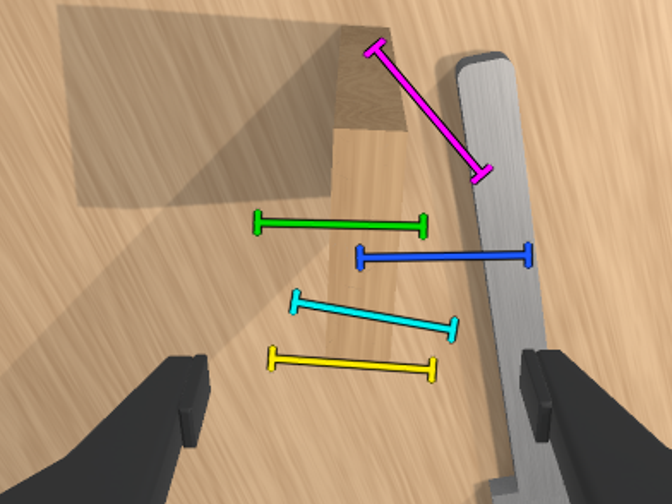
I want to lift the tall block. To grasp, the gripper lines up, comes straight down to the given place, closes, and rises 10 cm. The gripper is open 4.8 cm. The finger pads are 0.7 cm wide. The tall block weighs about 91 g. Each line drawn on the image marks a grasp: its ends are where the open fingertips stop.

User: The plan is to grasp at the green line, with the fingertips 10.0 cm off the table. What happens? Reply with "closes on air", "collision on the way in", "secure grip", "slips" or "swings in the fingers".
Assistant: secure grip
